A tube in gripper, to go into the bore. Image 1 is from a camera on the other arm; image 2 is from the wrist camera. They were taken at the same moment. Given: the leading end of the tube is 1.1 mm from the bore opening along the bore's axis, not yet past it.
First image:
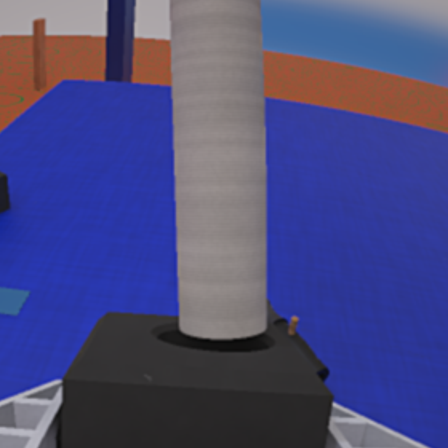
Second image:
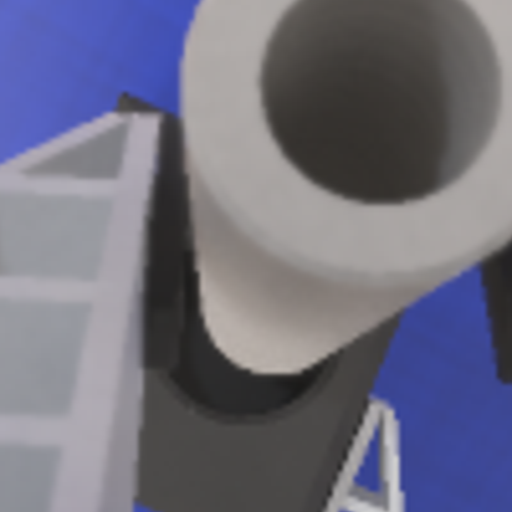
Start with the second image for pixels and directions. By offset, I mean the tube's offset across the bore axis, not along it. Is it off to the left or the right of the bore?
right
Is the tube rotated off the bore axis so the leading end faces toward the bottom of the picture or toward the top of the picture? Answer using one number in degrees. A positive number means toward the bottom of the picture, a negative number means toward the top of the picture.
0
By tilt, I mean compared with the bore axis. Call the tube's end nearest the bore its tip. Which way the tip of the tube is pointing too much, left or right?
It points too much to the right.
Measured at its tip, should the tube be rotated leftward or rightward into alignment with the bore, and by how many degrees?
Leftward, 6°
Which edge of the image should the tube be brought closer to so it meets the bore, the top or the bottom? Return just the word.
bottom
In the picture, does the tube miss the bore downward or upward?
It misses upward in the picture.
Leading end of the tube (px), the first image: (222, 326)
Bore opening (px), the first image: (213, 335)
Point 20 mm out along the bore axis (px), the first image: (222, 229)
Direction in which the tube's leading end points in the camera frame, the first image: [0.03, 0.95, 0.31]
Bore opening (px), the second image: (245, 323)
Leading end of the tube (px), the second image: (275, 301)
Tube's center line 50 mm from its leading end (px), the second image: (295, 262)
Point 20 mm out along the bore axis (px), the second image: (270, 313)
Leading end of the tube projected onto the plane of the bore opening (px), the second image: (274, 302)
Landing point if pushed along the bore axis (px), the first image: (222, 332)
